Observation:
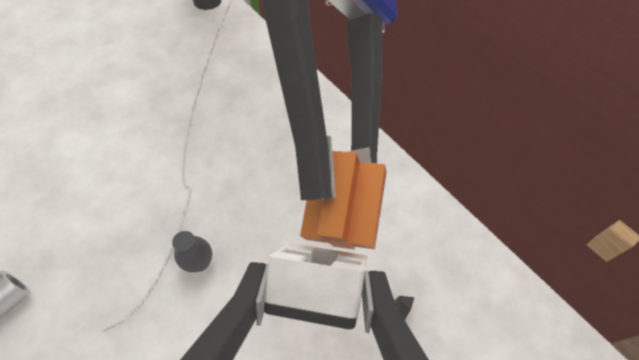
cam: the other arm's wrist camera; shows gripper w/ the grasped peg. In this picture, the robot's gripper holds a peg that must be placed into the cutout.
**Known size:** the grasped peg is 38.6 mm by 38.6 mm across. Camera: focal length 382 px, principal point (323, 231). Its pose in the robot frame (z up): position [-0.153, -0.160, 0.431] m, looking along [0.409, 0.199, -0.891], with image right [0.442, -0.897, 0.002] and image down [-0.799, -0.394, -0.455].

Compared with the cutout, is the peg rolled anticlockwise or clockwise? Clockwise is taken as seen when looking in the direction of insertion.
Clockwise
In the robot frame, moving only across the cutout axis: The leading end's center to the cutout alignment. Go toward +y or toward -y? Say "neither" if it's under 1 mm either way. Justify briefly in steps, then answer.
Move to the right ≈ -6.7 mm, along [0.32, -0.95, -0.04]
Move further from the camera ≈ -11.1 mm, along [0.52, 0.21, -0.83]
y: -6.7 × -0.95 + -11.1 × 0.21 = 4.0 mm
Answer: +y
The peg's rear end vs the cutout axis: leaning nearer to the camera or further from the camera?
Further
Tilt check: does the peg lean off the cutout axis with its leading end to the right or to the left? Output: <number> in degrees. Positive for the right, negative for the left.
-2
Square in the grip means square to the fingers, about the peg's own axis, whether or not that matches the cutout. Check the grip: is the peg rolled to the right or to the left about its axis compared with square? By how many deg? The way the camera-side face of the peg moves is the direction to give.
Right, 17°
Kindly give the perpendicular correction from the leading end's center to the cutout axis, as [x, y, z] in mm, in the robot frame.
[-7.9, 4.0, 9.4]
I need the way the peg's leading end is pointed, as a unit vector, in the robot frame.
[-0.91, -0.26, -0.31]
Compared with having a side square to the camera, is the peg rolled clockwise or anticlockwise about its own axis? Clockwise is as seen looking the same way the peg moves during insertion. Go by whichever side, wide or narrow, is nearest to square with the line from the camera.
Clockwise
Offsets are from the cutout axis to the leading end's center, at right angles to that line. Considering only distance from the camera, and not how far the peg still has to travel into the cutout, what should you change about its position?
Move it closer to the camera
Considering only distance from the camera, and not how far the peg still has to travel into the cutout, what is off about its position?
It is too far from the camera
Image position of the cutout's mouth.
(322, 255)
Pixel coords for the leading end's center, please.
(337, 243)
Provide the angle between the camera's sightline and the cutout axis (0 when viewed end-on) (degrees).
79°
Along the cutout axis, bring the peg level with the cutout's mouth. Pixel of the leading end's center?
(336, 253)
